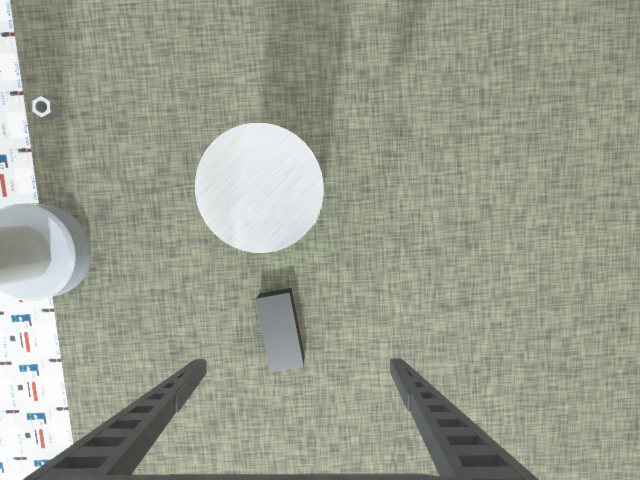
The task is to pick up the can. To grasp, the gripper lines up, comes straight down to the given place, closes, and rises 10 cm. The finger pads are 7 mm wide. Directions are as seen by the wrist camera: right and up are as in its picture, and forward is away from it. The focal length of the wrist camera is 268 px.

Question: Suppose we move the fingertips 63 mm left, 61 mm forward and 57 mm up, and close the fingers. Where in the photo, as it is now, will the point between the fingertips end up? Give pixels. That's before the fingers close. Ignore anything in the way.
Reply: (213, 241)

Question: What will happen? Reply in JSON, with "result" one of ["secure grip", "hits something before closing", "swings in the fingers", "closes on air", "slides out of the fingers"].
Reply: {"result": "hits something before closing"}
